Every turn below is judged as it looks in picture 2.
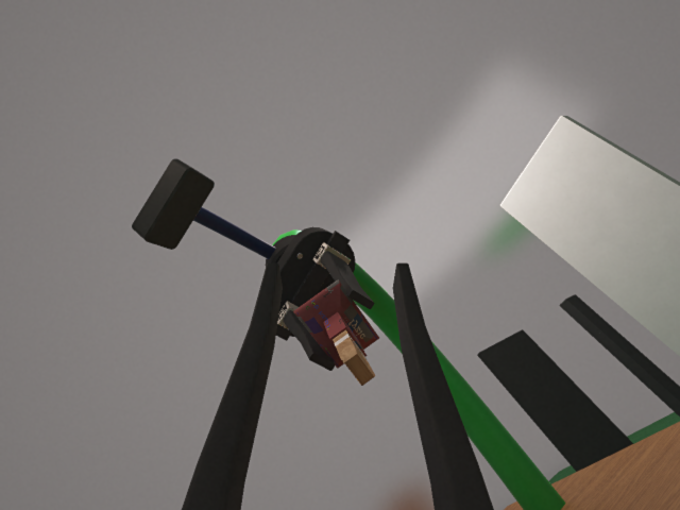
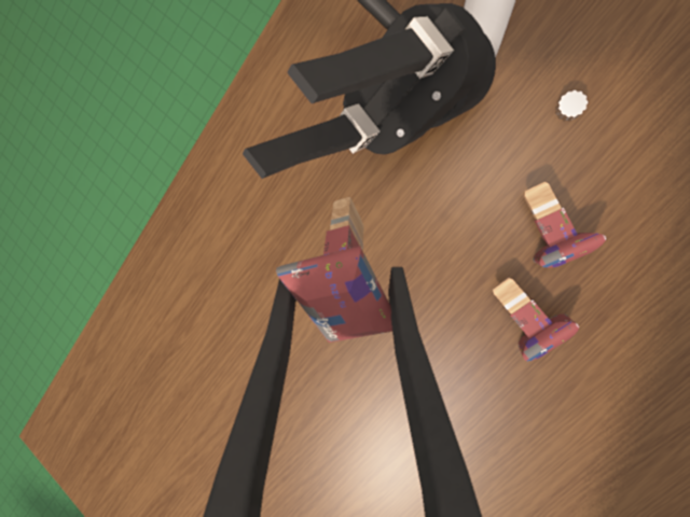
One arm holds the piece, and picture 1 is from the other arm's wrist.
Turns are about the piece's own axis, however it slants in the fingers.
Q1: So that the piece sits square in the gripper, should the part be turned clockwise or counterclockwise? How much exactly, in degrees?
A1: 22° clockwise

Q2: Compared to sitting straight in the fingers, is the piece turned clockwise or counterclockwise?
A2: Counterclockwise
